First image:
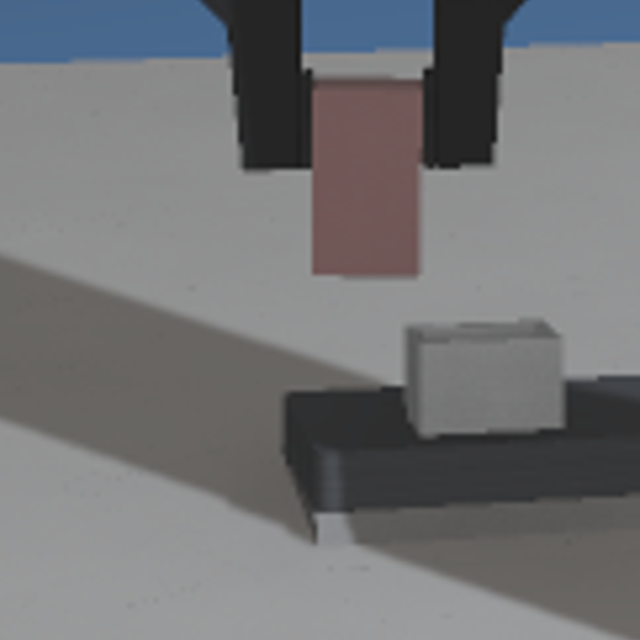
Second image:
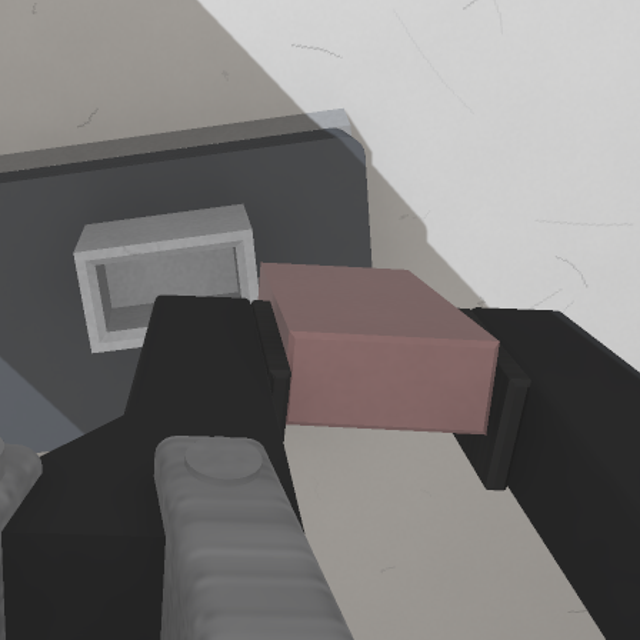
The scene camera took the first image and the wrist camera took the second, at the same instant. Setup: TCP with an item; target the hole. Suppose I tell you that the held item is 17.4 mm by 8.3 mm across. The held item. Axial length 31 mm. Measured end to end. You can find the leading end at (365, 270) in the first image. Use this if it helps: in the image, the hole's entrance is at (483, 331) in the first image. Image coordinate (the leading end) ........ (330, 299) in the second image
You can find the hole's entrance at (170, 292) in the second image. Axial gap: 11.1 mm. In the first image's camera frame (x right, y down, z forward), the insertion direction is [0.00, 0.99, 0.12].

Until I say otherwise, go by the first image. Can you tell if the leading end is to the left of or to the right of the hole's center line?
left

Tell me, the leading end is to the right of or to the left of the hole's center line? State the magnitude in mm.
left, 19.2 mm

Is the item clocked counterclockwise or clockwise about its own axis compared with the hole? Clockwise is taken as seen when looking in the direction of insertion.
clockwise

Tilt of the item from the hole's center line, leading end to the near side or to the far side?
far side

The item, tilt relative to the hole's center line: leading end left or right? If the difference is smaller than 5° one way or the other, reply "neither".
neither

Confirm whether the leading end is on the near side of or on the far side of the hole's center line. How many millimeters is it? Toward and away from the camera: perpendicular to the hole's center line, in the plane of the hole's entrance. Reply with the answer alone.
near side, 3.6 mm

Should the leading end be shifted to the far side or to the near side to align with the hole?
far side

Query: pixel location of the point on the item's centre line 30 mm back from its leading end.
(368, 91)

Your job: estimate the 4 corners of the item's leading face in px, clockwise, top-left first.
(316, 263), (416, 265), (416, 277), (314, 275)

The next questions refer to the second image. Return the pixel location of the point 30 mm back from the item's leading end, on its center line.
(386, 379)

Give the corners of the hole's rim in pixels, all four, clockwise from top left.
(94, 267), (236, 249), (243, 317), (106, 335)

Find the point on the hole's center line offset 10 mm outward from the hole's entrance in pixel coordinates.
(169, 318)

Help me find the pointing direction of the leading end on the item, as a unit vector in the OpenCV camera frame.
[0.01, -0.24, 0.97]

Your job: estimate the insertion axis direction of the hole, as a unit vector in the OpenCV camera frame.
[-0.01, -0.33, 0.94]

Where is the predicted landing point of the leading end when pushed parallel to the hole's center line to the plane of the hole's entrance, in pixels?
(316, 272)

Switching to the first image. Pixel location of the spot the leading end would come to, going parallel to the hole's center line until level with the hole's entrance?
(366, 337)
